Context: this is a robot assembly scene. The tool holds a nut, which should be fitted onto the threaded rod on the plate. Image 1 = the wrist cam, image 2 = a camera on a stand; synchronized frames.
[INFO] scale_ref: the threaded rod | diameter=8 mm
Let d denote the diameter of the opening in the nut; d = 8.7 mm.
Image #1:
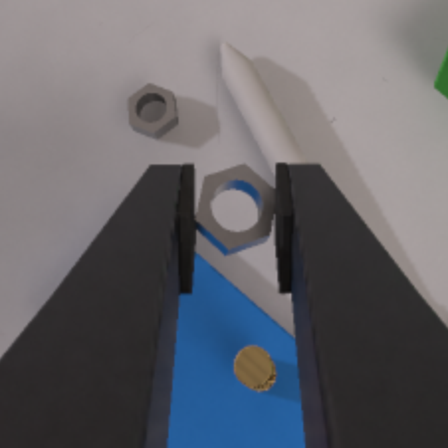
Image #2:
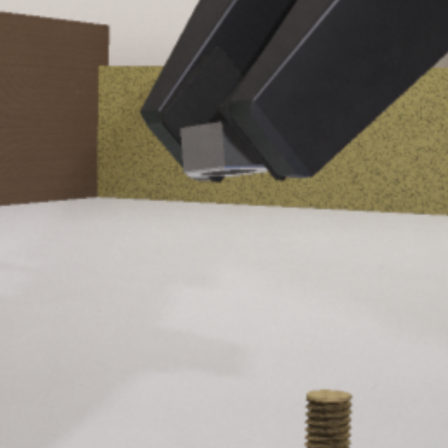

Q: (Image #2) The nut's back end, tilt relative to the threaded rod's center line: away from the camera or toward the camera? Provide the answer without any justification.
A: away

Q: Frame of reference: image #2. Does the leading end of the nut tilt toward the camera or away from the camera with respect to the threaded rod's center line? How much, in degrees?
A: toward, 7°

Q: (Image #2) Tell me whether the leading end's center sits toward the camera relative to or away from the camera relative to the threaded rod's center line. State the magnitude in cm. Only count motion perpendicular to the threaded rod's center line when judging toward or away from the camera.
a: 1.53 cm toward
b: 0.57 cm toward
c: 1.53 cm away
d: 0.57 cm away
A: a

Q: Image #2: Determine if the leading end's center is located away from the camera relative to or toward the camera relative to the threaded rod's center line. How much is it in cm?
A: toward, 1.53 cm

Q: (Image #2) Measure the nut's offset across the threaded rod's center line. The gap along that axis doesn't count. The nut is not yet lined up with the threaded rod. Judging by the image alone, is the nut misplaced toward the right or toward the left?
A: Toward the left

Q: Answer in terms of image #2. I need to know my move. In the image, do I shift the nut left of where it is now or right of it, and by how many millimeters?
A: Right of it, 16.7 mm

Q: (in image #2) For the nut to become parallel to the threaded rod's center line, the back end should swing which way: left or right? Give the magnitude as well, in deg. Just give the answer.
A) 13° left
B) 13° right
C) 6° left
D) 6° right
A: D

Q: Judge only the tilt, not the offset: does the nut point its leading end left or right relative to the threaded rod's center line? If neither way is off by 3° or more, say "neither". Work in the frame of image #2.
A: right

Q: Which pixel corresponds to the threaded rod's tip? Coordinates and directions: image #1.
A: (253, 366)

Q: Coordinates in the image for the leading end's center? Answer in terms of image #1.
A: (233, 214)

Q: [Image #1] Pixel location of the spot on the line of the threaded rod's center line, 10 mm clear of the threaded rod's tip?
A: (250, 363)

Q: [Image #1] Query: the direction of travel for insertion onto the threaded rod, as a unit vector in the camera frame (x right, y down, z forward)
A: [0.06, 0.45, 0.89]

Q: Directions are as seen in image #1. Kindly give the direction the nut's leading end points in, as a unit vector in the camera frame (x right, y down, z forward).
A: [-0.09, 0.44, 0.89]

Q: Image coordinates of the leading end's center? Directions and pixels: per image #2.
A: (228, 172)

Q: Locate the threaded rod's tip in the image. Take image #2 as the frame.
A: (329, 393)

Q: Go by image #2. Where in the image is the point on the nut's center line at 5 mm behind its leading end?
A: (226, 139)

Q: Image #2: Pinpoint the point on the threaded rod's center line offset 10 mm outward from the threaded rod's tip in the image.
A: (331, 333)

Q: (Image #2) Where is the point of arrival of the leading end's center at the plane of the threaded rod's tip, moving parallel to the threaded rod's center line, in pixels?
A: (223, 410)

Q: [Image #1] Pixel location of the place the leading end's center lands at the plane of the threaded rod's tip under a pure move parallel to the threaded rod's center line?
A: (246, 251)
